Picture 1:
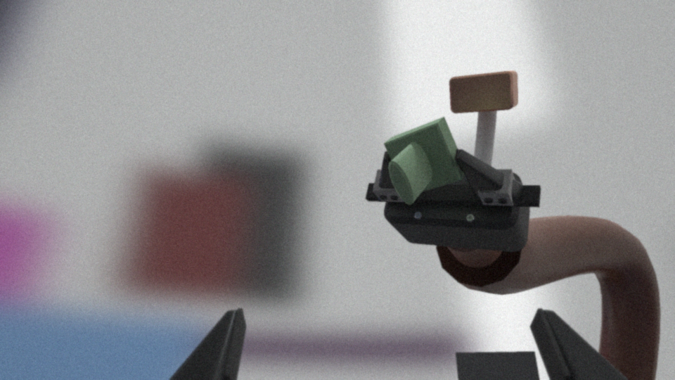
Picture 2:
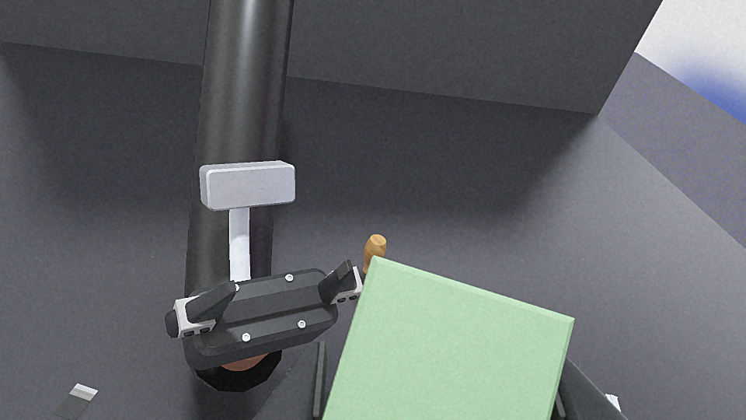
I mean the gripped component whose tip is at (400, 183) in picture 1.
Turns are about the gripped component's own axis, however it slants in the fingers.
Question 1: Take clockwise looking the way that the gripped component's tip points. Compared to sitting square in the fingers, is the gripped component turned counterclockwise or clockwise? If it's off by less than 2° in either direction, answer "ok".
clockwise

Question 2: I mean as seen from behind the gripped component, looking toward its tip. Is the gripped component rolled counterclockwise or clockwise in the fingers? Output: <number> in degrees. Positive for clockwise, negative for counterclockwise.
17

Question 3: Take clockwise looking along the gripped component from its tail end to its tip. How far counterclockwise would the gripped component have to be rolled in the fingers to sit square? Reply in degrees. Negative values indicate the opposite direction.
17
